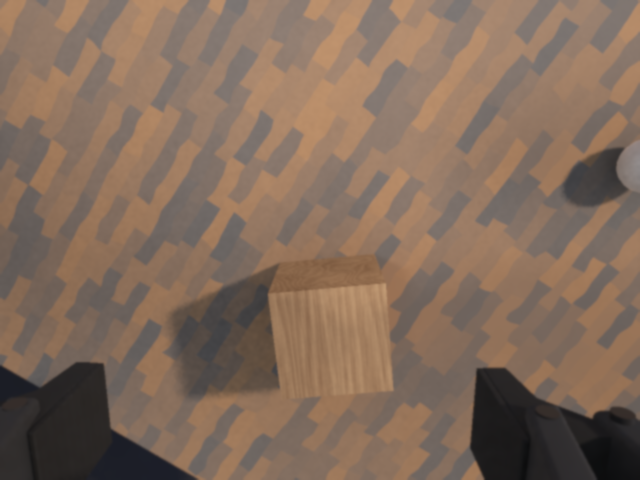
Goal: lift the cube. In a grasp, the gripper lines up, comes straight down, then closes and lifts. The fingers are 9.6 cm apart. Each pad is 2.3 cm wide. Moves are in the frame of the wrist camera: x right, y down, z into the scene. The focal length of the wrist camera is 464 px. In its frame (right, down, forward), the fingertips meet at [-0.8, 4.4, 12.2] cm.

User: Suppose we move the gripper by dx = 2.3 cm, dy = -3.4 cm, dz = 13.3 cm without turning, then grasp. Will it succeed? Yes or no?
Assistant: No

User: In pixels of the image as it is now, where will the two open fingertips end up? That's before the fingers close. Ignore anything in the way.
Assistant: [259, 256] and [434, 257]

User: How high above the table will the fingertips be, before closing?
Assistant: 4.0 cm

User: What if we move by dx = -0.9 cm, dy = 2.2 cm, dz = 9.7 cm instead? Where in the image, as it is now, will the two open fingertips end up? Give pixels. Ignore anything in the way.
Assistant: [182, 376] and [385, 379]

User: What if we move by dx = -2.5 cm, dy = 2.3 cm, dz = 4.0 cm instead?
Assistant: [88, 427] and [362, 431]

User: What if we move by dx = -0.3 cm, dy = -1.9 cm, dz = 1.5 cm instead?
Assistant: [122, 322] and [446, 326]
